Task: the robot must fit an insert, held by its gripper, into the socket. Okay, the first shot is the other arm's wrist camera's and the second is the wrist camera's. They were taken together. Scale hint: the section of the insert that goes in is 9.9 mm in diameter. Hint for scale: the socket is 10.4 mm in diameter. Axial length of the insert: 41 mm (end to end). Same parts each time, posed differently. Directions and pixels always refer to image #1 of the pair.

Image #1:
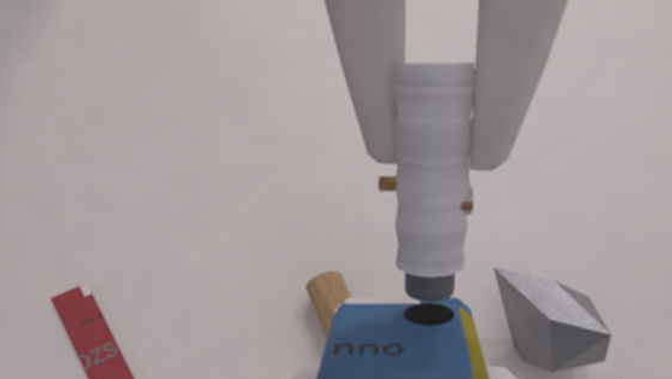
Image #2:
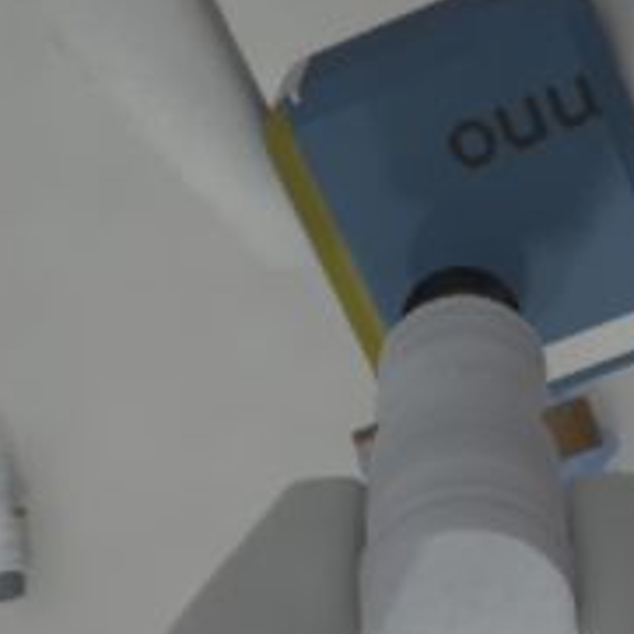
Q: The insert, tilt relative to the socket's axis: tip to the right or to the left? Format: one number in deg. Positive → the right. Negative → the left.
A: 0

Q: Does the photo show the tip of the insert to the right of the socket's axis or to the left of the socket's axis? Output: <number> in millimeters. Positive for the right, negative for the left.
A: 0.0

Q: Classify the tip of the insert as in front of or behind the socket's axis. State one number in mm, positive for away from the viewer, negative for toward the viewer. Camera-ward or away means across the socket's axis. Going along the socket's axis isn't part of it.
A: 0.0
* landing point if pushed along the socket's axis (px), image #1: [428, 313]

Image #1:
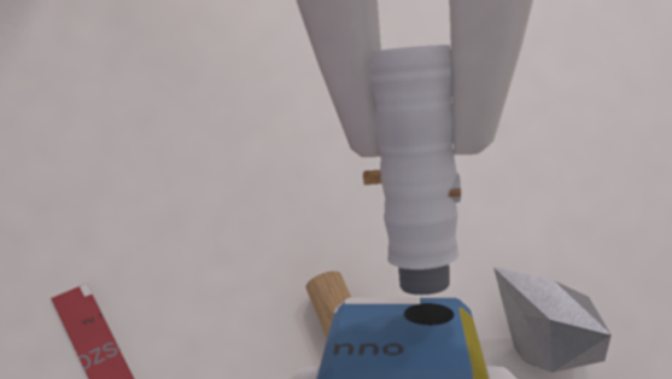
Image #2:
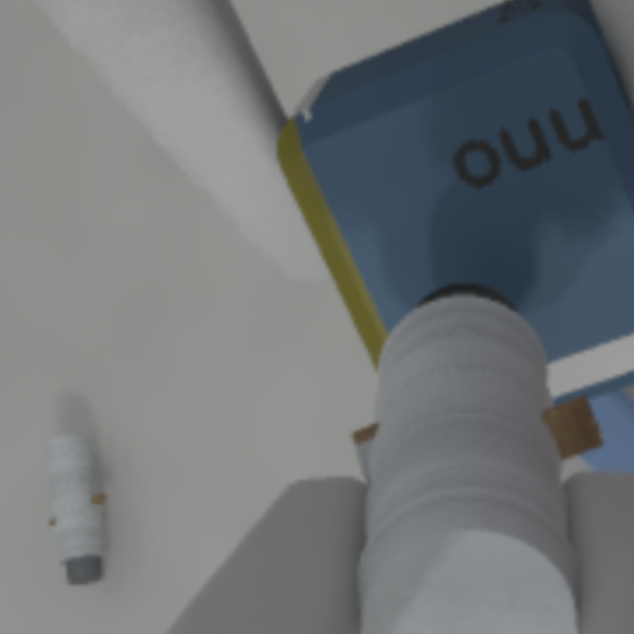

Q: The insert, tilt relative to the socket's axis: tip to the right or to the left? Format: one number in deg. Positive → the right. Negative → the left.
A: +4

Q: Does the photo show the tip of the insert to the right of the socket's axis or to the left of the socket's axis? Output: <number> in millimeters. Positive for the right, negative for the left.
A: -0.9

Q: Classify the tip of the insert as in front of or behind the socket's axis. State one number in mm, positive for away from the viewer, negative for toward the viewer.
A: -2.2
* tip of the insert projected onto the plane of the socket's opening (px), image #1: [424, 318]

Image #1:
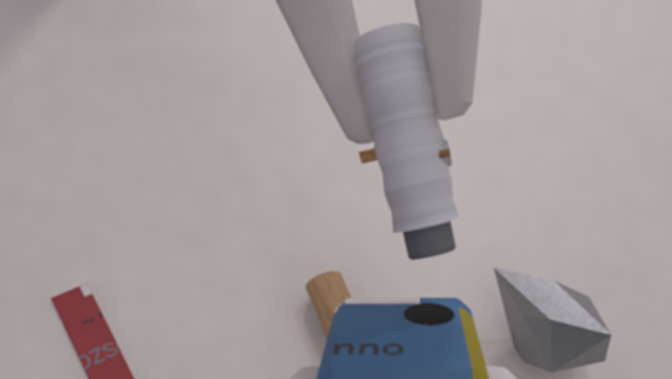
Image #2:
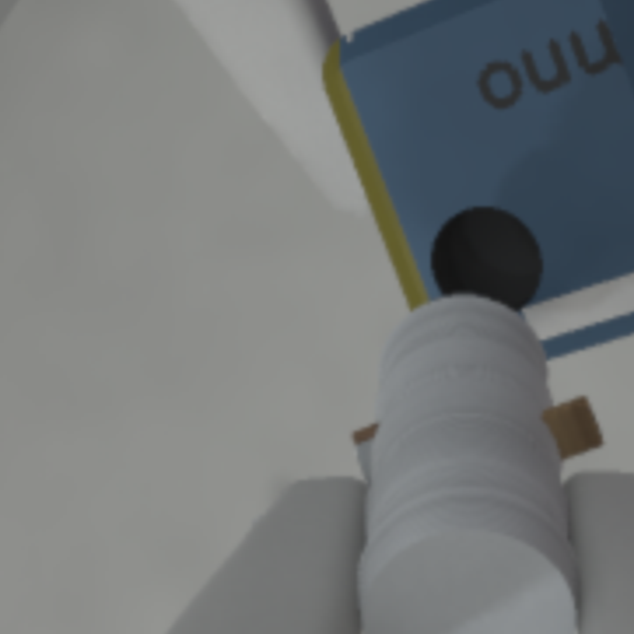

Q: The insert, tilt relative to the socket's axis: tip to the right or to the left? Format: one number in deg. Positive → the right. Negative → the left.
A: +14

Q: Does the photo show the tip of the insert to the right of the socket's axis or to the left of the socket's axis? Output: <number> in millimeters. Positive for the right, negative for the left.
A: +0.4

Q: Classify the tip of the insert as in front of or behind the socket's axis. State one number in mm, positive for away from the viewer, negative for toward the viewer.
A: +4.6
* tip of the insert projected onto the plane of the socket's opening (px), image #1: [431, 304]

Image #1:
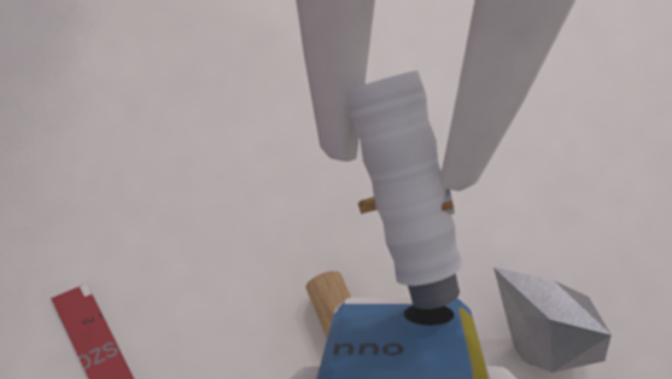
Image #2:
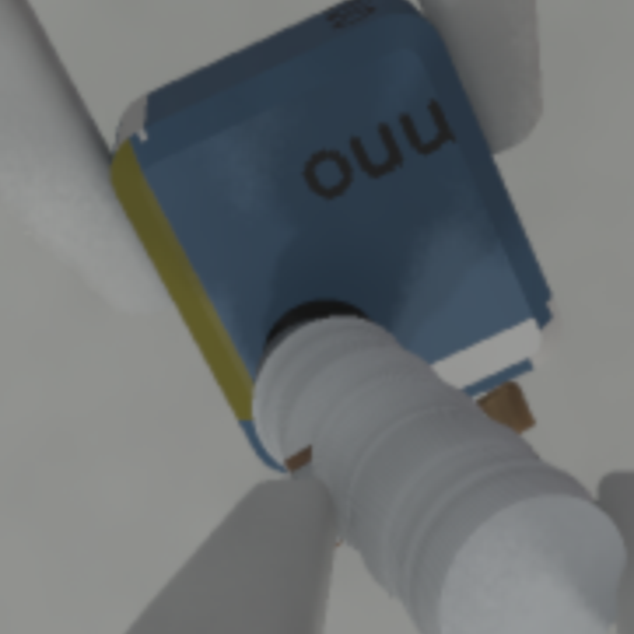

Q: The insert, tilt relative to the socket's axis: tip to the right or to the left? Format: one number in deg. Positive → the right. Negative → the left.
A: +15

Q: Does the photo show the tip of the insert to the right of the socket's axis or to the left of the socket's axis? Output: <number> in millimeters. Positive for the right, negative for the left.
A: +1.4

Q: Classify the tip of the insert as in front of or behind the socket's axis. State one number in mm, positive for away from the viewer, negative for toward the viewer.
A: -0.4
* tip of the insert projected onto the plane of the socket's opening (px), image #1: [435, 314]
